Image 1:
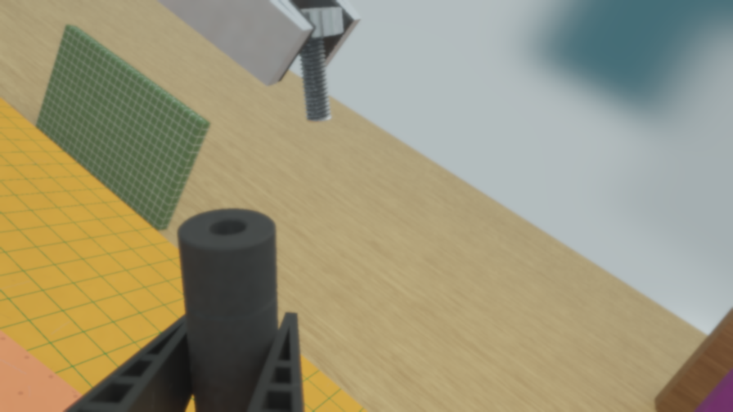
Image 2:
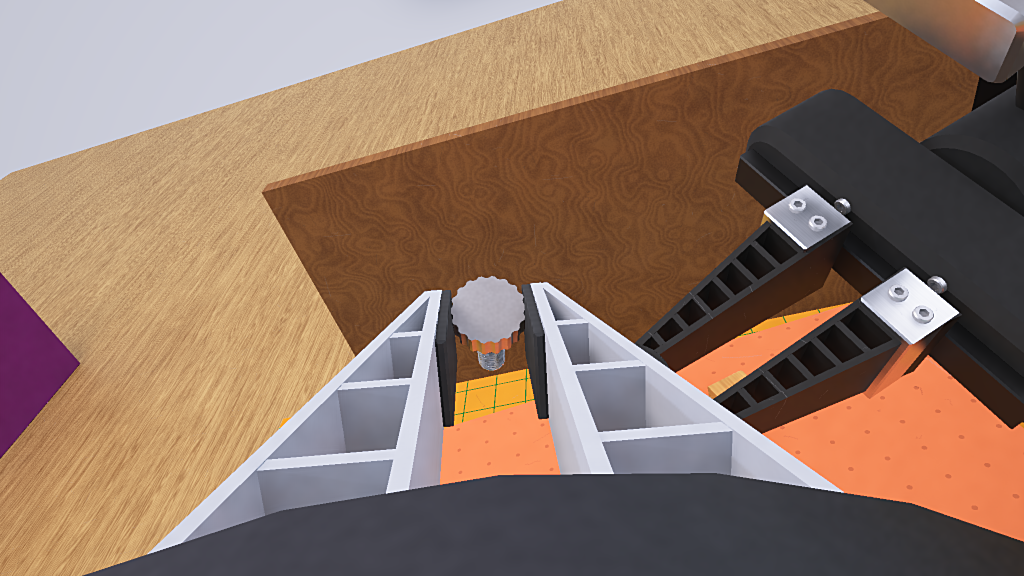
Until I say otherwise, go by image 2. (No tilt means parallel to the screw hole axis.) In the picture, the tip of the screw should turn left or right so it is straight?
right

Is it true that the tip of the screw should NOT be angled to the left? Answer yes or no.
yes

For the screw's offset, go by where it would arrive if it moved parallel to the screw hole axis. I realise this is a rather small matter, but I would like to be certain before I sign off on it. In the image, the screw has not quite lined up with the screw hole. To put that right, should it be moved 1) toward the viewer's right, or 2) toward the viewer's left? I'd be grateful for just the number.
1

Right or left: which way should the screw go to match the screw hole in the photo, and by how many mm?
Right, 32.1 mm

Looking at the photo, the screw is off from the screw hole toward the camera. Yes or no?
Yes

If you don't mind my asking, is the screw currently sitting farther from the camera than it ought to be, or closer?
closer

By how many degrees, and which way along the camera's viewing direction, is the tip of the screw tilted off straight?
6° away from the camera

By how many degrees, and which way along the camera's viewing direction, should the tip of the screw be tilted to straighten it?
6° toward the camera
